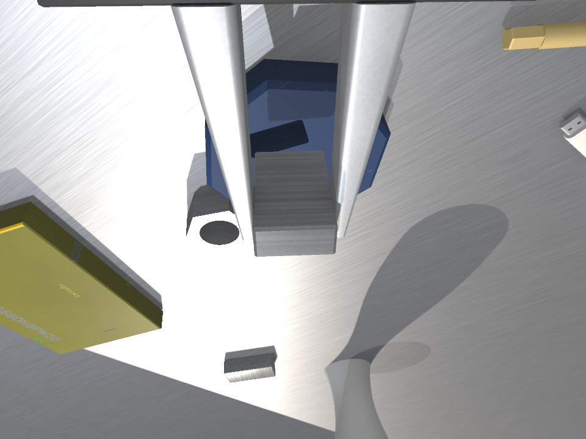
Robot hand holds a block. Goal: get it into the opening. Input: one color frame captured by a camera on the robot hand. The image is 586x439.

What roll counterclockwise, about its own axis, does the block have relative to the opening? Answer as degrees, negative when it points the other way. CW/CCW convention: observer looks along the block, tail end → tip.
-16
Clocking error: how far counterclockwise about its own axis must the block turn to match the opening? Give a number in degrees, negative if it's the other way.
16
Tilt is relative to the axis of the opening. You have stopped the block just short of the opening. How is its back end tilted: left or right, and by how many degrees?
Left, 2°
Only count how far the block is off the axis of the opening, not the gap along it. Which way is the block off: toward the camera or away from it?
Toward the camera, 5.9 mm.
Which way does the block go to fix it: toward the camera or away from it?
Away from the camera, 5.9 mm.
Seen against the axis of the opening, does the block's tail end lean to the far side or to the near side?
Near side
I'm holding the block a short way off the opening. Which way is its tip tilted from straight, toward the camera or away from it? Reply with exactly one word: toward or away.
away
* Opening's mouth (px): (276, 139)
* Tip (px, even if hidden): (289, 163)
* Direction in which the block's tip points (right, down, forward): [-0.05, -0.64, 0.76]
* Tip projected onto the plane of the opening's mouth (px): (283, 124)
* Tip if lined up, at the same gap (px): (281, 179)
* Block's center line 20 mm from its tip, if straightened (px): (296, 213)
